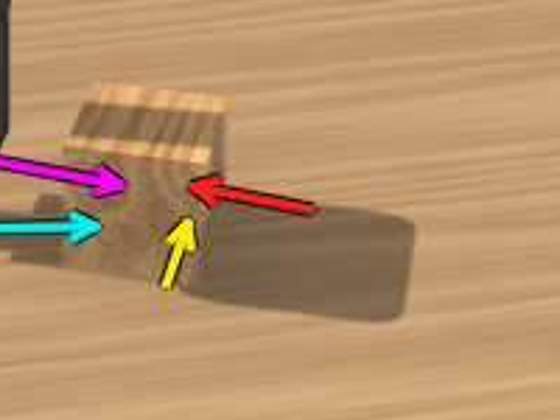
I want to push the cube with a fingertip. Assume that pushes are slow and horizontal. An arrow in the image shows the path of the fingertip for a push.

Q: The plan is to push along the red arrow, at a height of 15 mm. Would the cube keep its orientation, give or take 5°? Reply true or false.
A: true
